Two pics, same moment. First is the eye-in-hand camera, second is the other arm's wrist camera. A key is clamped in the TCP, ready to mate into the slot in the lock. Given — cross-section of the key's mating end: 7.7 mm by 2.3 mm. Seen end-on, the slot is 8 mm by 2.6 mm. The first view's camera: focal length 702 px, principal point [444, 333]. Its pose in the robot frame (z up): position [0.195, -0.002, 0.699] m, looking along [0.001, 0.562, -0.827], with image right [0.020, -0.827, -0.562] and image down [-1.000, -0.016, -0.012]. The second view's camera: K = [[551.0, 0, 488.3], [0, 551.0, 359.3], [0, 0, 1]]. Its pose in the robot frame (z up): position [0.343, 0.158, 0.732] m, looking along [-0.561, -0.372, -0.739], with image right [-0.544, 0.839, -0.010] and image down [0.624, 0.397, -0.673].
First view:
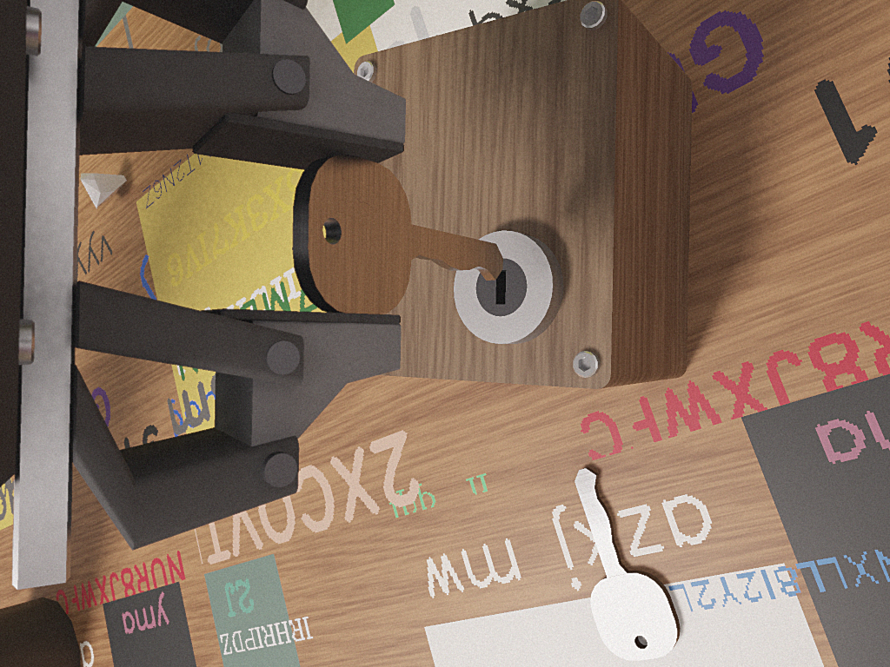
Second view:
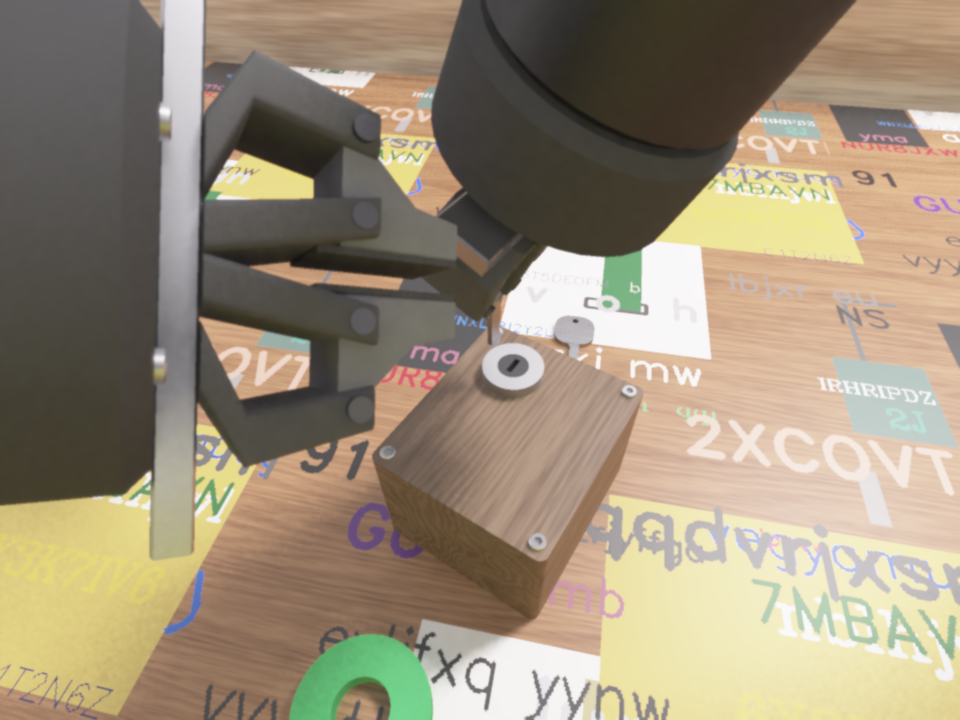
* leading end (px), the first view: [498, 263]
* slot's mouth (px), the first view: [500, 287]
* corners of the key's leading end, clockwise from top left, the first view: [493, 258], [503, 257], [502, 268], [493, 269]
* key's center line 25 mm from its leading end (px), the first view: [430, 251]
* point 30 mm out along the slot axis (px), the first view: [426, 277]
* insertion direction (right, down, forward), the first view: [0.56, 0.01, 0.83]
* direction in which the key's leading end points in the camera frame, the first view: [0.56, 0.01, 0.83]
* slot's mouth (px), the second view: [513, 365]
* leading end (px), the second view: [494, 344]
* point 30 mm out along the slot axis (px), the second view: [514, 314]
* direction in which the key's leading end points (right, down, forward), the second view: [0.01, 0.68, 0.74]
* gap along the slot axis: 13.1 mm
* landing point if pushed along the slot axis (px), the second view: [494, 365]
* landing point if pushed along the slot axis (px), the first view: [526, 269]
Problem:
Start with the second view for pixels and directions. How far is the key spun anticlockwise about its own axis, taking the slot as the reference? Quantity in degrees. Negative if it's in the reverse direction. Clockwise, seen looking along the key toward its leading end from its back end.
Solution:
0
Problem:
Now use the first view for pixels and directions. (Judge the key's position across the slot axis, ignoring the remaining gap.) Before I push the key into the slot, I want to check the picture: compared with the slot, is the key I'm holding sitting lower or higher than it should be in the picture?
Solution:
higher
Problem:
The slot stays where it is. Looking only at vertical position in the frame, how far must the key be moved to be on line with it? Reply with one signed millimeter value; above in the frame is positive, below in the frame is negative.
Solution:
-5.1 mm
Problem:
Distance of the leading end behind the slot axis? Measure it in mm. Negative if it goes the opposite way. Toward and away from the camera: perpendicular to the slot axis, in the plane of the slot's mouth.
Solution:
-5.9
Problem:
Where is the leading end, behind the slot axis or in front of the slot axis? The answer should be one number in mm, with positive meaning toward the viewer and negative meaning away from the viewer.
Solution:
+5.9
